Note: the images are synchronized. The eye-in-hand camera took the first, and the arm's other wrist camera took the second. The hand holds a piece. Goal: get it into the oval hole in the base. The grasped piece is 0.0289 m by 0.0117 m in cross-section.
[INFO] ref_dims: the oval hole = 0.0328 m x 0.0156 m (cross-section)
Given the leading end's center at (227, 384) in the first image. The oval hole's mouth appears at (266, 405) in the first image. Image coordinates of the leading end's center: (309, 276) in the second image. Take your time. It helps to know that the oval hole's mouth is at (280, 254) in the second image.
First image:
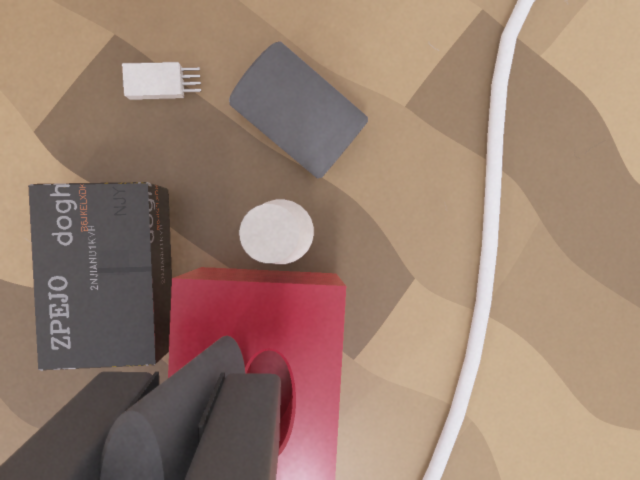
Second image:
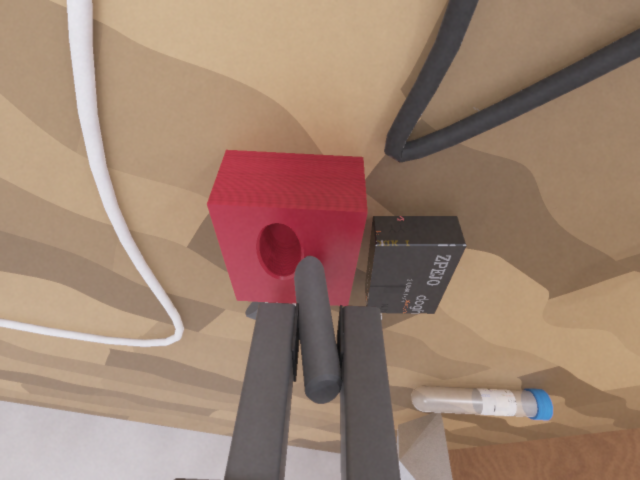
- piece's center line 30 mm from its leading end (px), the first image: (169, 453)
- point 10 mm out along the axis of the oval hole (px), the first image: (262, 425)
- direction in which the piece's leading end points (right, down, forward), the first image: [0.10, -0.02, 0.99]
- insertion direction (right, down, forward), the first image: [-0.06, -0.03, 1.00]
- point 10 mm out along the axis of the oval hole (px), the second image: (277, 277)
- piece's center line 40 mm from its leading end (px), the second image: (323, 384)
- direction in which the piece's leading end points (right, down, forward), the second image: [-0.13, -0.77, 0.62]
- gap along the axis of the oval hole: 3.7 mm
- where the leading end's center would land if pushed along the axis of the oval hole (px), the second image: (309, 268)
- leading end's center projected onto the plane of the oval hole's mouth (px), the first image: (229, 378)

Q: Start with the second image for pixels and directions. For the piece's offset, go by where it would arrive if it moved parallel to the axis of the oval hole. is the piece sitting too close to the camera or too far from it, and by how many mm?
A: too far from the camera, 7.0 mm

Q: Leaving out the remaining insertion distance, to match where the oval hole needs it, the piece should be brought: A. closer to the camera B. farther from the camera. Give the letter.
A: A

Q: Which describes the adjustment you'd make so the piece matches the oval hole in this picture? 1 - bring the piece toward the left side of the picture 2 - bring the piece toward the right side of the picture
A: 1

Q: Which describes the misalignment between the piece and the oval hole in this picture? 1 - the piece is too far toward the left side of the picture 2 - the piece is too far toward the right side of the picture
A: 2

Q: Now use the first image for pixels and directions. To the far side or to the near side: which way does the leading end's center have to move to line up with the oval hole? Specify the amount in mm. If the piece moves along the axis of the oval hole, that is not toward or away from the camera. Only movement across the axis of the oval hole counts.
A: far side, 4.8 mm

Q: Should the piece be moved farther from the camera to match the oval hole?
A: Yes
